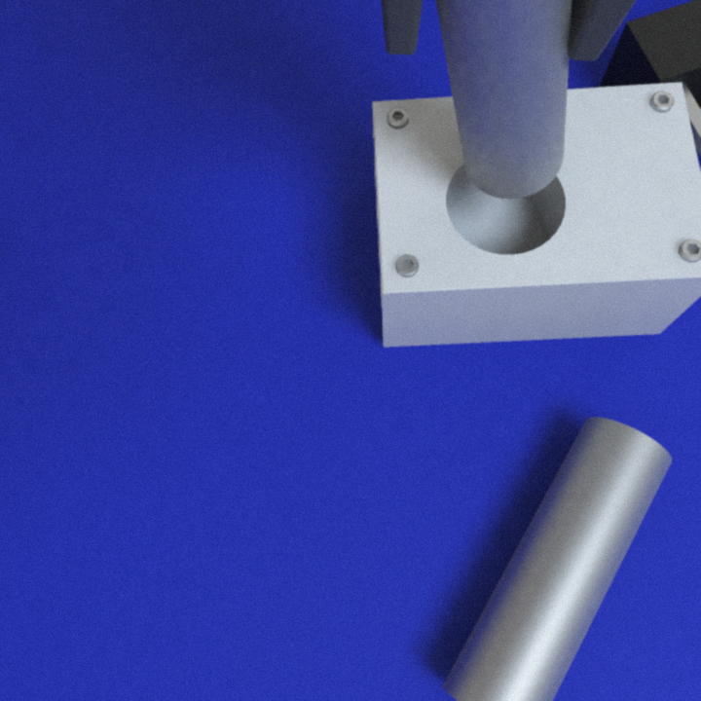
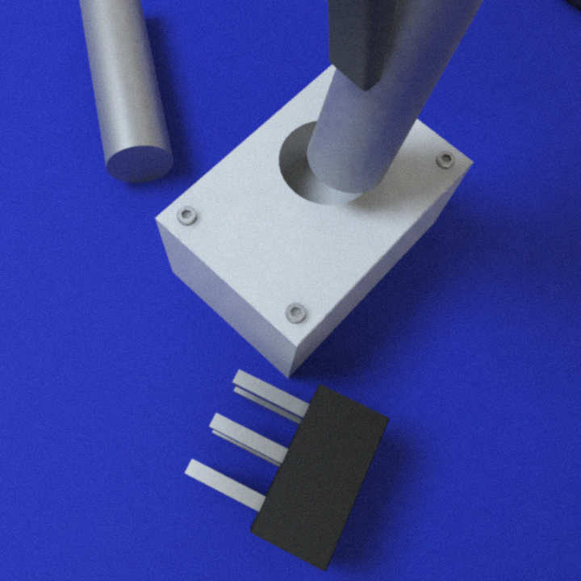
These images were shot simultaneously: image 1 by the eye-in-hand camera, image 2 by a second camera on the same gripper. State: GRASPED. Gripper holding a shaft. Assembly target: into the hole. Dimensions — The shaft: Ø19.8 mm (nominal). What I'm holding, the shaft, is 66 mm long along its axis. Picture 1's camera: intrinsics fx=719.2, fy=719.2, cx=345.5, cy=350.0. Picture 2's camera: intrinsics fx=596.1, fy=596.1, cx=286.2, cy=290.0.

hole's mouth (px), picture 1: (505,200)
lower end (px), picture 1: (513,155)
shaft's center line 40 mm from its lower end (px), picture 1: (504,8)
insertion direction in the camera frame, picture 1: [0.06, 0.31, 0.95]
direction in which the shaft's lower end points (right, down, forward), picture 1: [0.25, 0.31, 0.92]
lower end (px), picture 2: (346,159)
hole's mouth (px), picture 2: (327,161)
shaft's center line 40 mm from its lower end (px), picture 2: (410,19)
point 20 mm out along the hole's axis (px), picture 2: (338,113)
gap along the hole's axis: 8.1 mm
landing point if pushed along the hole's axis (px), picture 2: (341,177)
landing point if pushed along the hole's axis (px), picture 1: (506,177)
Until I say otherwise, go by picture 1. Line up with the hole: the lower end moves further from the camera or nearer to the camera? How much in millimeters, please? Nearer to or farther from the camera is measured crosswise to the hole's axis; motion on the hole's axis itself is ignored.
nearer, 5.6 mm
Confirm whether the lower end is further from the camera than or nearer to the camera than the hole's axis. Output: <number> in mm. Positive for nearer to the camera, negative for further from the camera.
-5.6
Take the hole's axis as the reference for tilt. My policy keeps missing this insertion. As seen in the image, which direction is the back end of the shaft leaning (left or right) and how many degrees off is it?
Left, 11 degrees
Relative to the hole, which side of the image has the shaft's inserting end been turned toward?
Right
